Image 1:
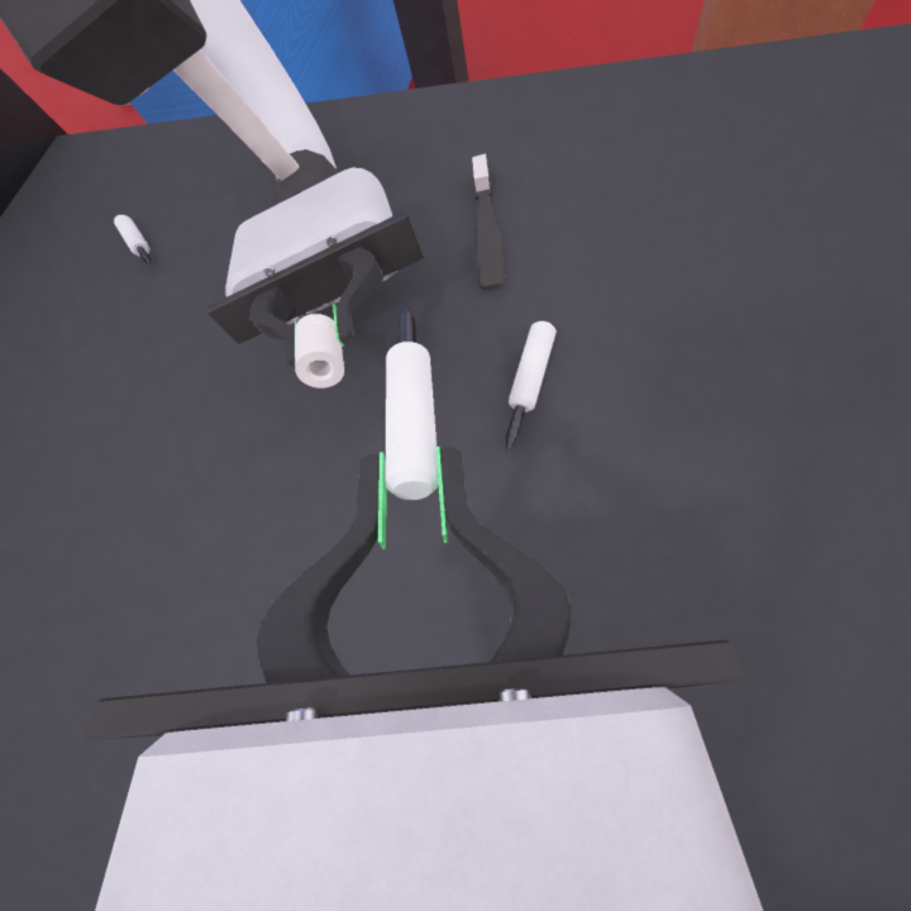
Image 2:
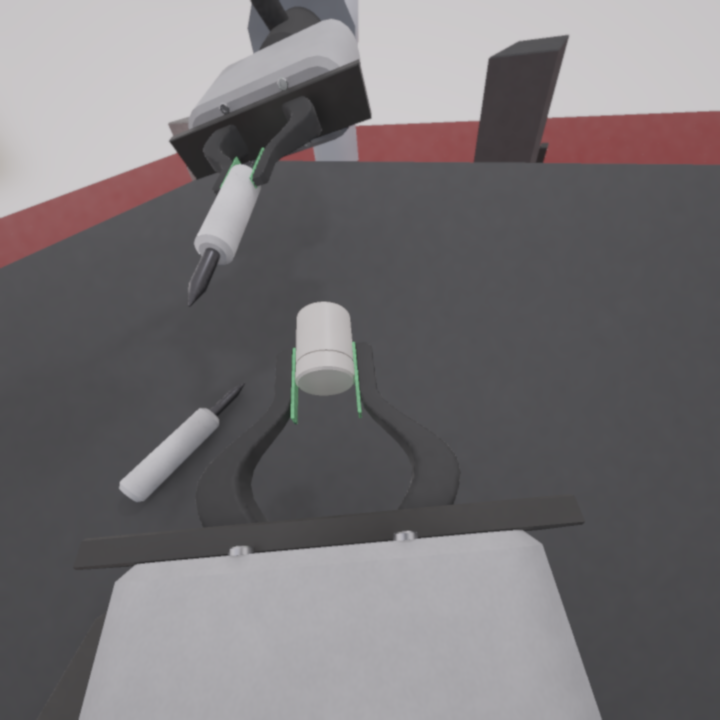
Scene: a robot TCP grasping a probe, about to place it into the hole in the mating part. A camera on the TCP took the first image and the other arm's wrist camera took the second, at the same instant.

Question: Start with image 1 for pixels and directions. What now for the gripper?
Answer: Swing the probe's rear end 8° to the right and 3° nearer to the camera, pivoting on its tip. Move the probe 35.9 mm to the left and 26.6 mm further from the camera. Then guide it straight in.
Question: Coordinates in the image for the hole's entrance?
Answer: [320, 370]
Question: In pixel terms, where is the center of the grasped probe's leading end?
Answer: [406, 306]
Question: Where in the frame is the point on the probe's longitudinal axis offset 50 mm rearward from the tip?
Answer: [410, 412]
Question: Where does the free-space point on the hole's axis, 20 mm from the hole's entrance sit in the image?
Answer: [322, 405]
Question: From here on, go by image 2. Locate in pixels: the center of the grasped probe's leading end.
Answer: [189, 306]
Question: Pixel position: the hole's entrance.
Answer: [323, 320]
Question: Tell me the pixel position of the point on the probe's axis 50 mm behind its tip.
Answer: [230, 213]
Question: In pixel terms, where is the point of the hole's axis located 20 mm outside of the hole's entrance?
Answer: [322, 280]
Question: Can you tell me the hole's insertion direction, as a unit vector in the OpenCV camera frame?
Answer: [0.08, 0.85, -0.52]
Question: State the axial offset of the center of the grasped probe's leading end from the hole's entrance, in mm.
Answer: 2.2 mm
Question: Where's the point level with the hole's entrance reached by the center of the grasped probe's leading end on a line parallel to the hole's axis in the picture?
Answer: [187, 311]
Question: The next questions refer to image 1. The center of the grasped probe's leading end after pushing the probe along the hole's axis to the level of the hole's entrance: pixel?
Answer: [405, 302]
